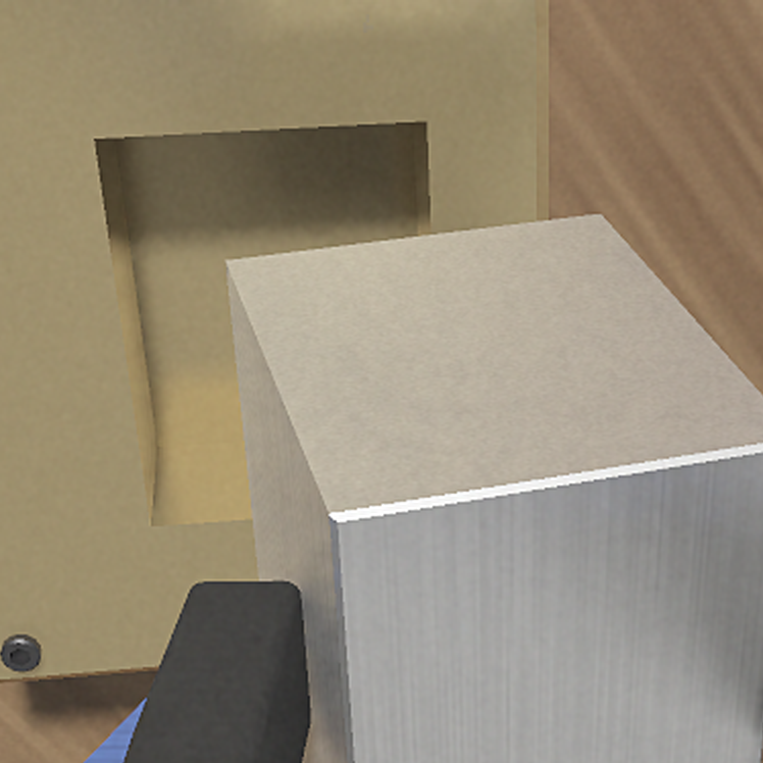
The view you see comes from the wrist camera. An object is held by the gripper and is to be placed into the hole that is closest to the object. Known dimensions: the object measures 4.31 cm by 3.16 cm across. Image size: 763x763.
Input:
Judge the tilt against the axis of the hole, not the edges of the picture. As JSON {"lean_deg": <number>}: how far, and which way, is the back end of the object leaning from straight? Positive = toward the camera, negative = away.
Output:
{"lean_deg": -3.6}
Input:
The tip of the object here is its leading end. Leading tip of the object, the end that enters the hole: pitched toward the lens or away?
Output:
Toward the lens
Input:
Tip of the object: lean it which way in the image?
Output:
Right
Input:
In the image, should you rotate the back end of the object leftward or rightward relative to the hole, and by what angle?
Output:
Leftward, 9.3°
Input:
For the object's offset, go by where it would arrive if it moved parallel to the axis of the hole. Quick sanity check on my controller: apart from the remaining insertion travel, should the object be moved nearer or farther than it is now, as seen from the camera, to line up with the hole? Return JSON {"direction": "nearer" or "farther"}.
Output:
{"direction": "farther"}
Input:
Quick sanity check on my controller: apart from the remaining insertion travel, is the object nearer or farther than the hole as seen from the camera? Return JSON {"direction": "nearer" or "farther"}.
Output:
{"direction": "nearer"}
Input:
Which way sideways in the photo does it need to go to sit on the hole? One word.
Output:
left
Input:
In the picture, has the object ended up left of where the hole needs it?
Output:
No
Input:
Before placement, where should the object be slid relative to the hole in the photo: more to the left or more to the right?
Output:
It should be slid more to the left.
